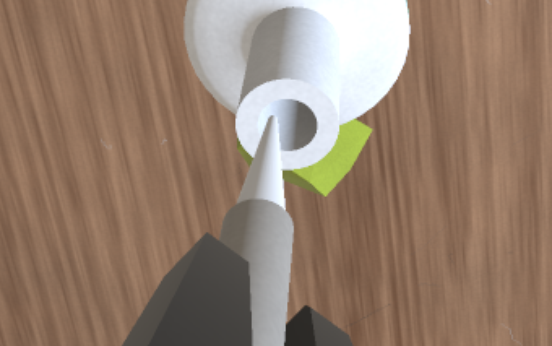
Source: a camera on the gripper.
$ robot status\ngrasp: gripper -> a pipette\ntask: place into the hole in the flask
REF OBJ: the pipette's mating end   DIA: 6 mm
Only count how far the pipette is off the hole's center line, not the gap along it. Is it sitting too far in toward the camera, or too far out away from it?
Too far in toward the camera
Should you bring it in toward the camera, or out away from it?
Out away from it
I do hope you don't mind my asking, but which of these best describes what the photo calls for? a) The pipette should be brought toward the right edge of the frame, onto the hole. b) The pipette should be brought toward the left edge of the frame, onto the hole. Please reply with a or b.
a
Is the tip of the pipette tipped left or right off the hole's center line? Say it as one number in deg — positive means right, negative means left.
0
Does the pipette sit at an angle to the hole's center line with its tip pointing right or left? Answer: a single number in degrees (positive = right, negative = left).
0
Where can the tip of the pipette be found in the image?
(272, 119)
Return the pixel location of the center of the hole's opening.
(287, 125)
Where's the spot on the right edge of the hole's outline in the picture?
(317, 128)
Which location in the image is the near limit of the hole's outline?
(290, 99)
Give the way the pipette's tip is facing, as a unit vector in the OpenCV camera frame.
[-0.04, -0.42, 0.90]
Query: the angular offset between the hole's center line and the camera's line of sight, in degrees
29 degrees
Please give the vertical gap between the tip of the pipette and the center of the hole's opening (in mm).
2 mm
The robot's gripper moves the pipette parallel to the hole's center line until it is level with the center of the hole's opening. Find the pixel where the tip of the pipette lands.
(274, 111)
